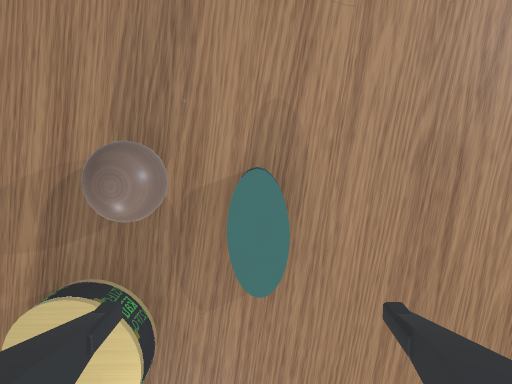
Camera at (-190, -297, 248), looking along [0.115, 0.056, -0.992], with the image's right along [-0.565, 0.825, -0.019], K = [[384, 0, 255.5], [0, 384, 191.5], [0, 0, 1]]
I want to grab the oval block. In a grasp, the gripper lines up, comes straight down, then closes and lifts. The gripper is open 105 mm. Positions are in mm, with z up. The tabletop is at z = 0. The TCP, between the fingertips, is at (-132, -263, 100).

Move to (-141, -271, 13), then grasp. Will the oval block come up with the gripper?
Yes
